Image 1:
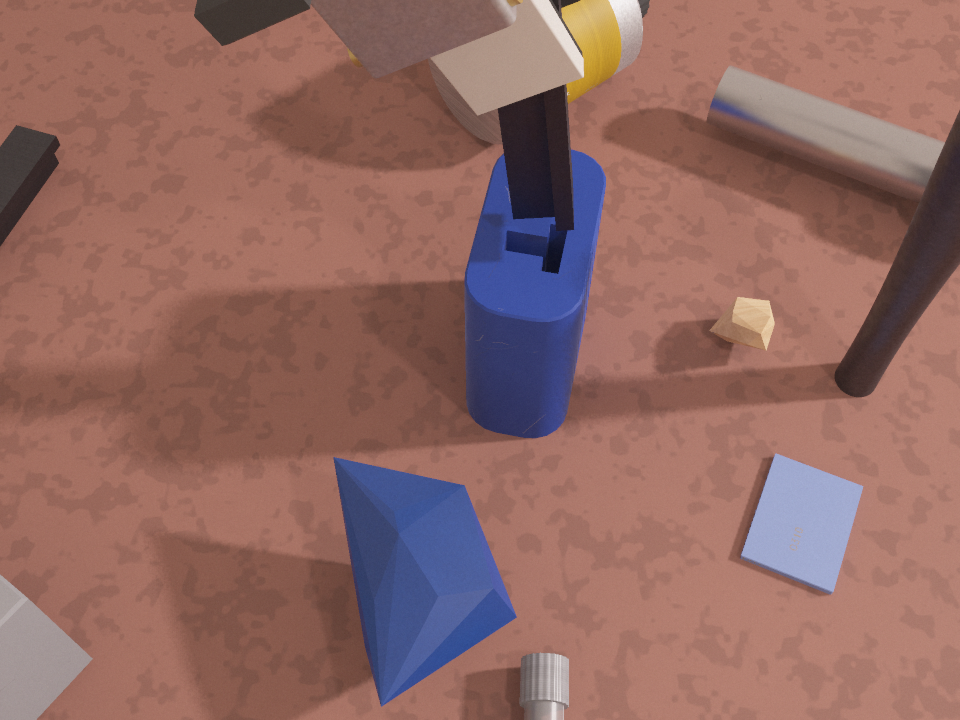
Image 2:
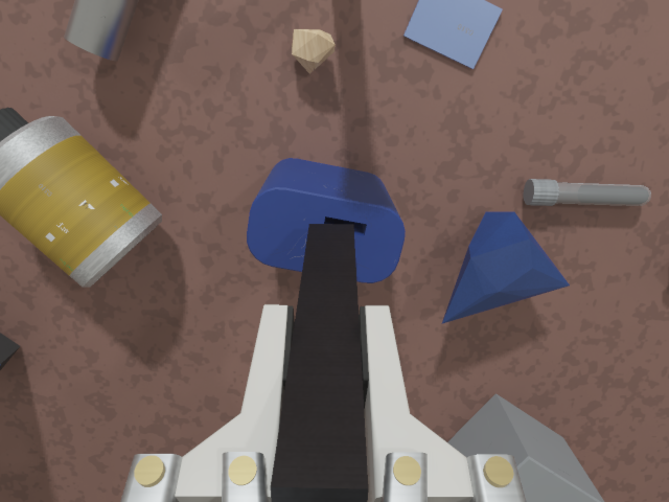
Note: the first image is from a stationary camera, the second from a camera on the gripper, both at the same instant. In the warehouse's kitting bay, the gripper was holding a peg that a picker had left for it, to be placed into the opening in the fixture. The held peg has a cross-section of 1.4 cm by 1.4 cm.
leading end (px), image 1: [543, 208]
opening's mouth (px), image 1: [533, 245]
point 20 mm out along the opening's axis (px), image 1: [537, 190]
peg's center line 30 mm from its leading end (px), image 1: [533, 114]
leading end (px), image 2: [331, 244]
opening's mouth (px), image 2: [342, 240]
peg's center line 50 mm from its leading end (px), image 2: [327, 340]
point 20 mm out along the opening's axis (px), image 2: [343, 261]
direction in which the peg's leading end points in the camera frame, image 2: [0.01, -0.45, 0.89]
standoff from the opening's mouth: 9 mm
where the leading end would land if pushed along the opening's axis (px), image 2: [331, 235]
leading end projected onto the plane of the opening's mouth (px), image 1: [541, 232]
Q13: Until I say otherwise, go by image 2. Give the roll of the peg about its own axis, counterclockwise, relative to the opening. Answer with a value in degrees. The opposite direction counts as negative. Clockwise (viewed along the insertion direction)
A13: +10
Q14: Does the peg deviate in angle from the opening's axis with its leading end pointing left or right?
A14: right
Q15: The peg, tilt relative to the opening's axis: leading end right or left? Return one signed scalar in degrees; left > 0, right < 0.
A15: -2
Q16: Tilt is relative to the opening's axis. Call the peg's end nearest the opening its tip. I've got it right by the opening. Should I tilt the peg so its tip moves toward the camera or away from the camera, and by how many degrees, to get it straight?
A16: Tip away from the camera, 7°
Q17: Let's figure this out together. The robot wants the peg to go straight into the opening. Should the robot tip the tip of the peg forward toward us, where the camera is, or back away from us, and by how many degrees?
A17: Back away from us, 7 degrees.
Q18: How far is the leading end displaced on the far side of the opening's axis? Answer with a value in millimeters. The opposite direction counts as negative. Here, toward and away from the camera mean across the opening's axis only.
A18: -2
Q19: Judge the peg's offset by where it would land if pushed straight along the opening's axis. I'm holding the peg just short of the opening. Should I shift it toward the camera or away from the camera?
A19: I should shift it away from the camera.
